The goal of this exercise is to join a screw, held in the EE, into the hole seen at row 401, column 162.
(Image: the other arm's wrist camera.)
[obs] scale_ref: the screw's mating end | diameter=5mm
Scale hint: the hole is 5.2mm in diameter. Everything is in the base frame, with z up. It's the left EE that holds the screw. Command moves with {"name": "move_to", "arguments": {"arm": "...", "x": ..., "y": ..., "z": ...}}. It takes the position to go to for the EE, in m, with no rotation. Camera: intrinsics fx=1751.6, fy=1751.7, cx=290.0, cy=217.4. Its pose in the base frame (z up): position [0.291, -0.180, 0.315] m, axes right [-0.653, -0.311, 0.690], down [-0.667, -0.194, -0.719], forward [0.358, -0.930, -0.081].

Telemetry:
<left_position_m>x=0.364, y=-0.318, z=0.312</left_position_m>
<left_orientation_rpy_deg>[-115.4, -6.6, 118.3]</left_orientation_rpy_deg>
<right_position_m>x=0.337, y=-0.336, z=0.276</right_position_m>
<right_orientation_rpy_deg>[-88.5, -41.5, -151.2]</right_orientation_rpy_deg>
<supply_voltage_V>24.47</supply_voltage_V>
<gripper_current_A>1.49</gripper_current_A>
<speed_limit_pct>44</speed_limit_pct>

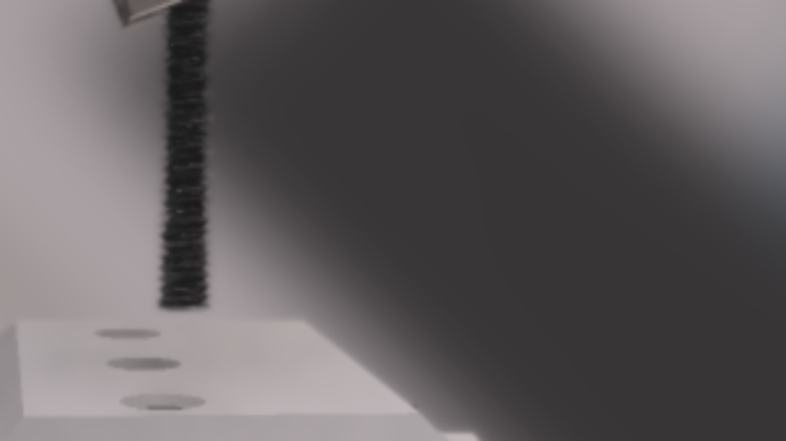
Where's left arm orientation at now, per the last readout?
[-115.4, -6.6, 118.3]
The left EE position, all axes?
x=0.364, y=-0.318, z=0.312
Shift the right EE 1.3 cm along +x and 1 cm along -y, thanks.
{"name": "move_to", "arguments": {"arm": "right", "x": 0.350, "y": -0.346, "z": 0.276}}
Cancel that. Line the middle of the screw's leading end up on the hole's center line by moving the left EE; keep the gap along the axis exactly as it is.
{"name": "move_to", "arguments": {"arm": "left", "x": 0.357, "y": -0.301, "z": 0.312}}
